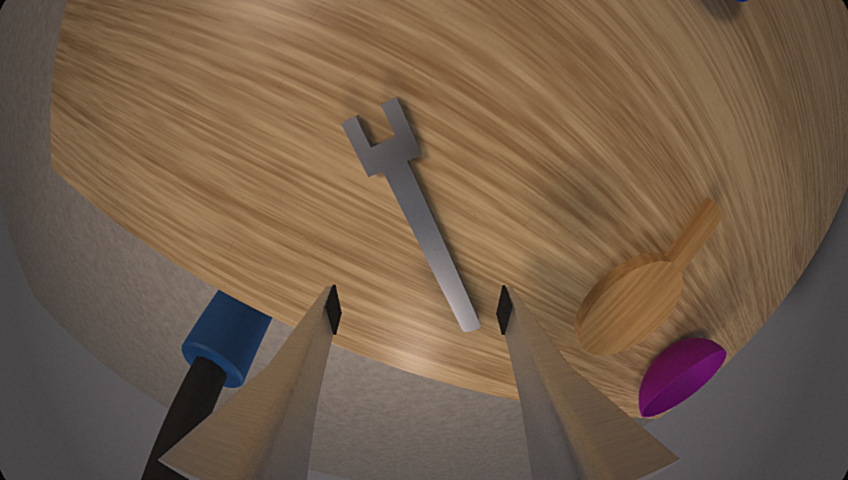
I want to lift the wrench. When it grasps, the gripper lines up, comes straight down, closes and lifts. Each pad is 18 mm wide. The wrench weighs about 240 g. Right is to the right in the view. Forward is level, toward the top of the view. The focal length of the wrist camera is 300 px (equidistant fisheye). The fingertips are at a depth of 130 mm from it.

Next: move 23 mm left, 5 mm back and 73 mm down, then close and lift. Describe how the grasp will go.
A finger hits the wrench on the way in.

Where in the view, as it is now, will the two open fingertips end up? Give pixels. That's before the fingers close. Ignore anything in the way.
(331, 230) and (439, 230)

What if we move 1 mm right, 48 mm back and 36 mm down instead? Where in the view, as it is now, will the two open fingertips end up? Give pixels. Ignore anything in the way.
(365, 315) and (477, 315)

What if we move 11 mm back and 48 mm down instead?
(359, 258) and (479, 259)

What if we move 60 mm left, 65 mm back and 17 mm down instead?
(277, 348) and (381, 357)

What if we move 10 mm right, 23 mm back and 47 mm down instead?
(377, 275) and (494, 275)

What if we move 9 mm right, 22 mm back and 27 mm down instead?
(370, 295) and (498, 295)

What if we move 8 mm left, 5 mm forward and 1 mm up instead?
(320, 291) and (483, 292)

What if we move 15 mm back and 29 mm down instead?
(354, 282) and (484, 283)
